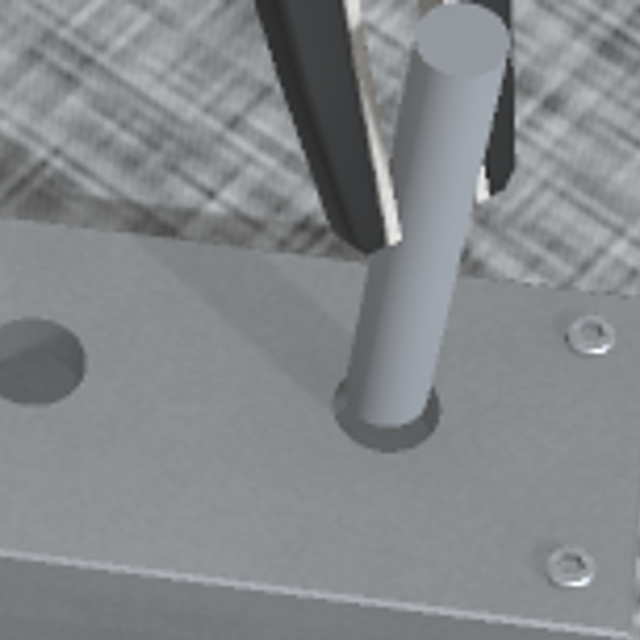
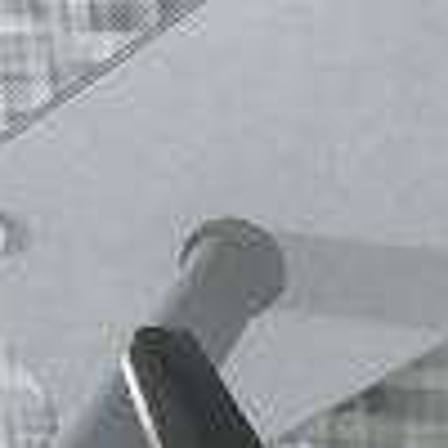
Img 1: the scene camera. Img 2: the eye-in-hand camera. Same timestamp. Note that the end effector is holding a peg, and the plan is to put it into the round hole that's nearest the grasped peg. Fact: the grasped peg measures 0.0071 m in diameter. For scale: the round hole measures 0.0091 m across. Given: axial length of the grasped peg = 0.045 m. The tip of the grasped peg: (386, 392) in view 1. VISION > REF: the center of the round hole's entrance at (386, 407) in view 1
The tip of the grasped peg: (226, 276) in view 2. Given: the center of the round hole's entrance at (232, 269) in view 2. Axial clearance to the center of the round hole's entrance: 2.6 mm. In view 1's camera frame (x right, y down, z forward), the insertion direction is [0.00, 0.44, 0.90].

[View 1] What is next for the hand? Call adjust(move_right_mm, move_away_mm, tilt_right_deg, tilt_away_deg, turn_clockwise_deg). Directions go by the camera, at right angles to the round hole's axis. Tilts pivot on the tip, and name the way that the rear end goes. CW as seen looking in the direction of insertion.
adjust(0.3, 0.3, 0, 0, 0)
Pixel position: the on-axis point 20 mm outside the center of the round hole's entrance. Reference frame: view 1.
(417, 265)
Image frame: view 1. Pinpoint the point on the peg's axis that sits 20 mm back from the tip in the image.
(417, 247)
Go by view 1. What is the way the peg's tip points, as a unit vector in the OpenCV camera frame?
[0.00, 0.44, 0.90]
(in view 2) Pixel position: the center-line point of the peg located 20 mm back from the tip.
(156, 382)
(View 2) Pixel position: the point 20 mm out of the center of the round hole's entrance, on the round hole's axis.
(165, 372)
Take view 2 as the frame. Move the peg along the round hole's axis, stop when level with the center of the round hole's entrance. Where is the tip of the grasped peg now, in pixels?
(234, 264)
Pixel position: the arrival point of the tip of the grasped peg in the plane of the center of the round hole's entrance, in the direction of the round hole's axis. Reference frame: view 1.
(382, 409)
